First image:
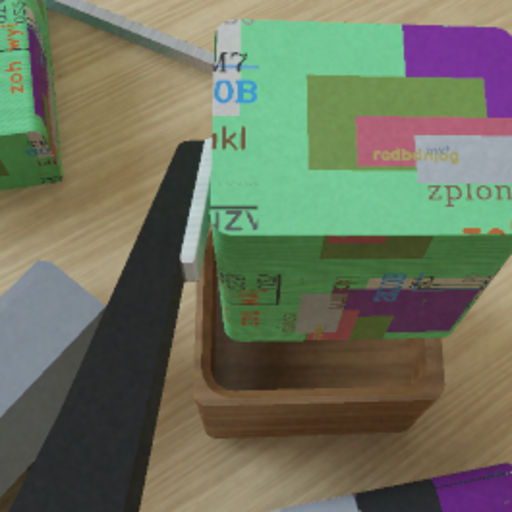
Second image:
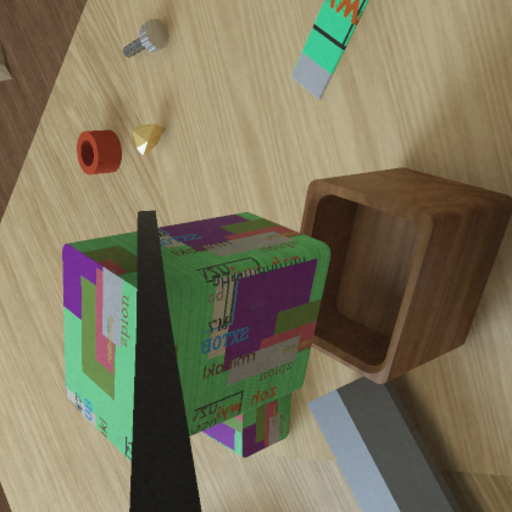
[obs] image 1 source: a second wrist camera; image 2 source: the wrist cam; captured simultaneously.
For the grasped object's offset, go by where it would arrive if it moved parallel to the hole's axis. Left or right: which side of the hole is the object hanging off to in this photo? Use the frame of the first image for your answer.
right
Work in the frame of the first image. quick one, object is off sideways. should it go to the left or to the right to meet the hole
to the left
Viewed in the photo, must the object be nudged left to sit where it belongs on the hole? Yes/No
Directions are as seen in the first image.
Yes
